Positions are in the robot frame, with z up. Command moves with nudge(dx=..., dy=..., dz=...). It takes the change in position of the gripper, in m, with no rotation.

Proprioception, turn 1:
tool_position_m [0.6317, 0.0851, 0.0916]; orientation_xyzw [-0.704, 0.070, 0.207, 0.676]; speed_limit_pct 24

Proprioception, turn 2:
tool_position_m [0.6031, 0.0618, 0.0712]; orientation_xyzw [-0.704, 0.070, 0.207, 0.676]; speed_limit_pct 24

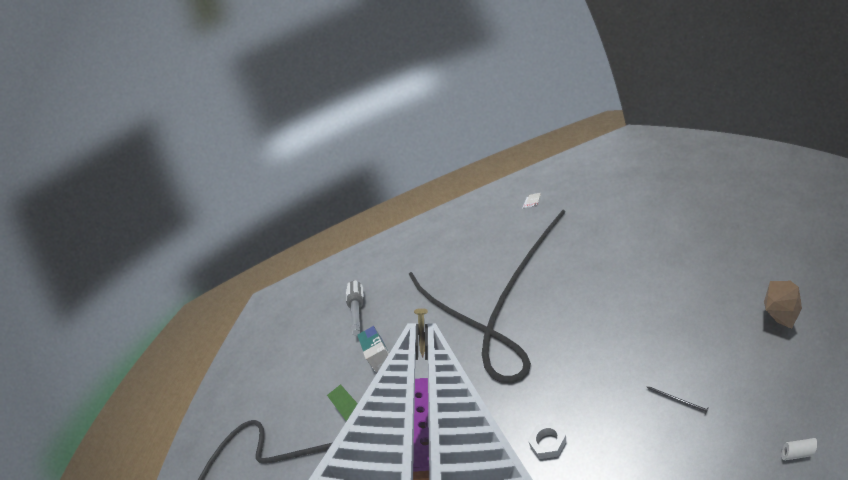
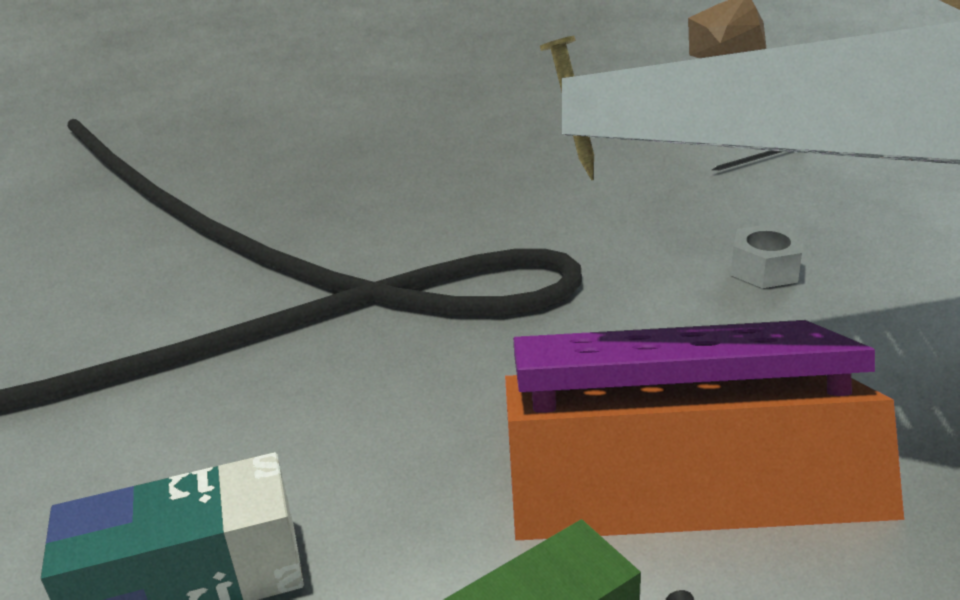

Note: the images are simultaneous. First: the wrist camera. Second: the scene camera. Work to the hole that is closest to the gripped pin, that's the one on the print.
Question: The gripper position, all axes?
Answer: [0.6031, 0.0618, 0.0712]
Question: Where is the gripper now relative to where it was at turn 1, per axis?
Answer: [-0.0286, -0.0233, -0.0204]
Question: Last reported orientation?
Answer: [-0.704, 0.070, 0.207, 0.676]
